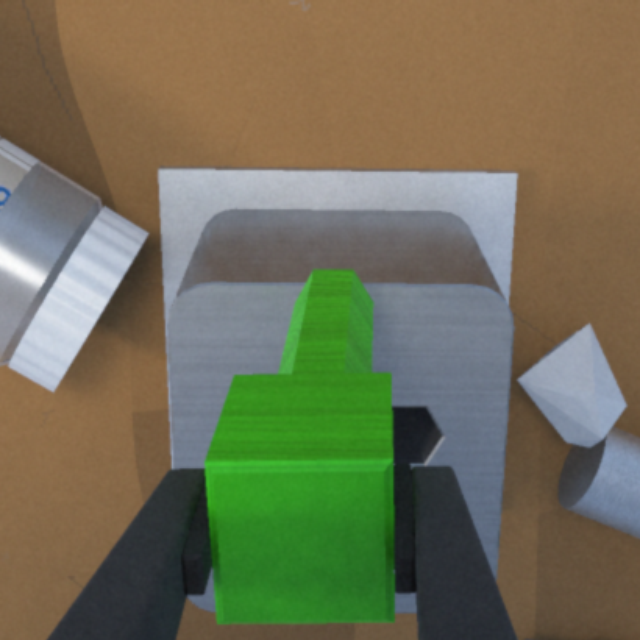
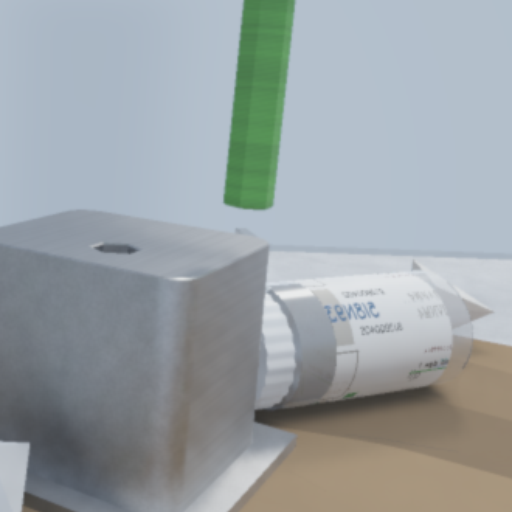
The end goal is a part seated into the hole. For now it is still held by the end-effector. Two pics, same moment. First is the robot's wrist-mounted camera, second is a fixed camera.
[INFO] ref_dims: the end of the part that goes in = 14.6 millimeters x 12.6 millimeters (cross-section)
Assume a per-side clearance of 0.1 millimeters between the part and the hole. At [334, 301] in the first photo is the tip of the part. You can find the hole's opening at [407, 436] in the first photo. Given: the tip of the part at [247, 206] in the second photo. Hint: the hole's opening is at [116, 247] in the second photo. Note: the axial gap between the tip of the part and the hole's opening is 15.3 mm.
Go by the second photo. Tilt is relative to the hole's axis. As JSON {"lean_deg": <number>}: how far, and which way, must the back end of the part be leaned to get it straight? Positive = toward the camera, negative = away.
{"lean_deg": 2.3}

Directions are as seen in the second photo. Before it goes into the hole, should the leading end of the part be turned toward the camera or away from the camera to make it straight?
away

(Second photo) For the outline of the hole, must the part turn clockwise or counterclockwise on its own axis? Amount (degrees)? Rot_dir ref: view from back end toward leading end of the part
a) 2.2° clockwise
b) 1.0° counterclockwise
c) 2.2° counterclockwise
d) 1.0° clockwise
a

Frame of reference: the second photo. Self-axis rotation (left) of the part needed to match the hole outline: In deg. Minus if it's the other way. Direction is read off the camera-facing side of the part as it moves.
2.2

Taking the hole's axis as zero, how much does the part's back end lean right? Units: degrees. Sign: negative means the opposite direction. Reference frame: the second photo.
1.2
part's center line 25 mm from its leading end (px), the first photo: [328, 343]
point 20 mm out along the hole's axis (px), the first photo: [414, 477]
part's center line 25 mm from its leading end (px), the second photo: [256, 120]
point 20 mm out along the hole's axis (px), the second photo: [120, 181]
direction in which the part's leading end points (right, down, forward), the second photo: [-0.07, 0.99, 0.12]
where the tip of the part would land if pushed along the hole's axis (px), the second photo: [243, 258]
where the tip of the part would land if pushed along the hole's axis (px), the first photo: [333, 278]
